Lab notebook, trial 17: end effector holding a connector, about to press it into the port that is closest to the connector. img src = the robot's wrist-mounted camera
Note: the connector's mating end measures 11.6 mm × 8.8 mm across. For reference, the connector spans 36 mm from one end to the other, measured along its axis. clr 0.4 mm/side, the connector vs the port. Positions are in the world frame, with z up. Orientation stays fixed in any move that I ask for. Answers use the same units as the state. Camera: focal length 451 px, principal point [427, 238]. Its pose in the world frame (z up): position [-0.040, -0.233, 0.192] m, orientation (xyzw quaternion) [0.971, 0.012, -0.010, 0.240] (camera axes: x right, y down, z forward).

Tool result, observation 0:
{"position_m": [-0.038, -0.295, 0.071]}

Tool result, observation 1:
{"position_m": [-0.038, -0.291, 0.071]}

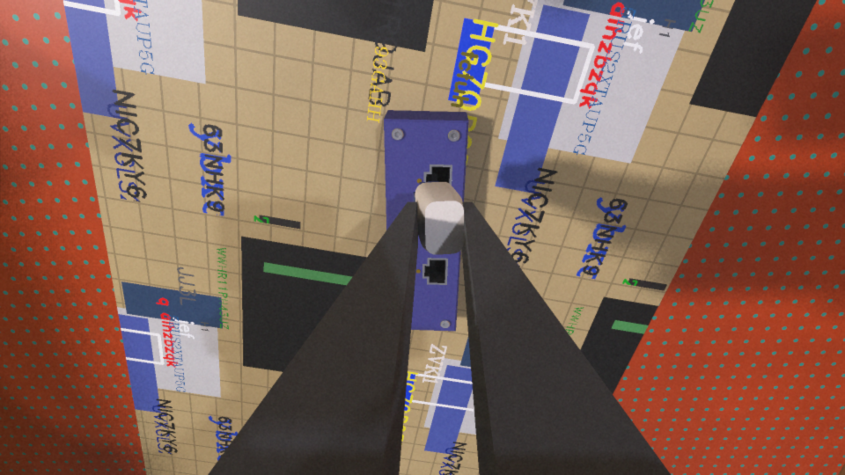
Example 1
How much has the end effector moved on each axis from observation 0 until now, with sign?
[0.000, 0.004, 0.000]

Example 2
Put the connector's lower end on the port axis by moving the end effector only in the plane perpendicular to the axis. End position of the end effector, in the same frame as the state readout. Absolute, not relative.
[-0.034, -0.296, 0.071]
